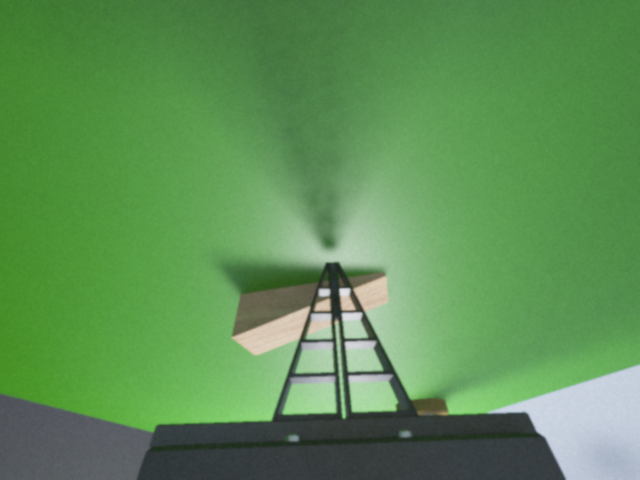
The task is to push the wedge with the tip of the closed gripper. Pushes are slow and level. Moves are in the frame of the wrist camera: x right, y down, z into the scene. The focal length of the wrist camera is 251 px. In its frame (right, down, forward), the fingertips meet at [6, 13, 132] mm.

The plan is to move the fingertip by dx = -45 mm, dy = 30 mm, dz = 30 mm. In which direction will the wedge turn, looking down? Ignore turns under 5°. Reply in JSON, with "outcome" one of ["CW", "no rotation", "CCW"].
{"outcome": "CCW"}
